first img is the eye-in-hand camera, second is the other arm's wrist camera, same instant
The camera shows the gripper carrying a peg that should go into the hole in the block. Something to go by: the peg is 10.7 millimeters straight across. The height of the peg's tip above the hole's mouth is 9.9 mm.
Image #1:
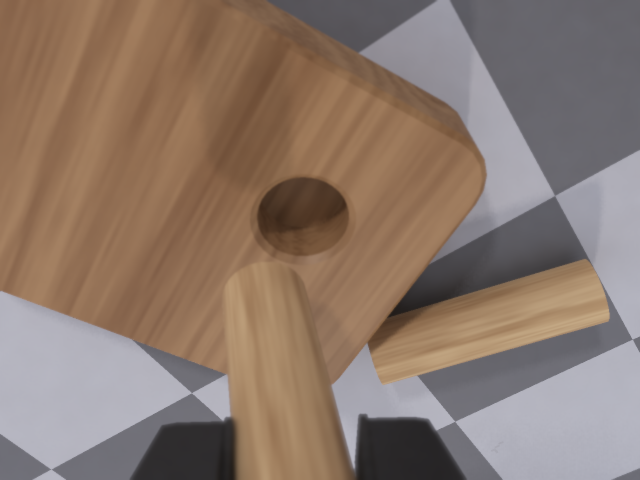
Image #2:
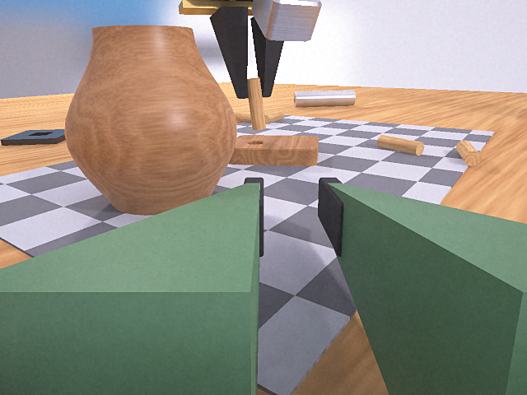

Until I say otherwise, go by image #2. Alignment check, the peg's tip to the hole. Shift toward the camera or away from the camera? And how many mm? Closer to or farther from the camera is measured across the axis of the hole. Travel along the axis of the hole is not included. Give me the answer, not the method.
6.7 mm toward
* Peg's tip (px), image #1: (264,297)

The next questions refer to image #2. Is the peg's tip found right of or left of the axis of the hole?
Right

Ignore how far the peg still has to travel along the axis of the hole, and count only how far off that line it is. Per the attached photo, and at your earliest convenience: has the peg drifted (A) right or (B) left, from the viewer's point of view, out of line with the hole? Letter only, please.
A
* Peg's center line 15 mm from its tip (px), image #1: (277,376)
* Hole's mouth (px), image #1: (303,221)

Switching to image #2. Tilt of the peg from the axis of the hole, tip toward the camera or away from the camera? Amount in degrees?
5 deg away

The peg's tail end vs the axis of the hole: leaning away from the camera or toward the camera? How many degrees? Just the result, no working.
5 deg toward
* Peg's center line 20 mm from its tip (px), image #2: (255,102)
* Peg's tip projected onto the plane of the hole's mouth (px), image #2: (259,140)
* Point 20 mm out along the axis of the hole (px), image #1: (306,314)
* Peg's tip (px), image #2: (259,128)
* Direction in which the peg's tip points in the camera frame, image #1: [-0.17, -0.50, 0.85]
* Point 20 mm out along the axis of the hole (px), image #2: (254,116)

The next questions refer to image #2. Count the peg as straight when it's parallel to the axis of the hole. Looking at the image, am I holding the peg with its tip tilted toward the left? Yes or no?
No

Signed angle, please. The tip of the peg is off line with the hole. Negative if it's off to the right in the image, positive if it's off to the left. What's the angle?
-6°
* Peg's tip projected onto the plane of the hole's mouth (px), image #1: (266,254)
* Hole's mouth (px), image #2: (255,142)

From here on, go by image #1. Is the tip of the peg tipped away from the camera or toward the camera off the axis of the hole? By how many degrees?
3 deg away
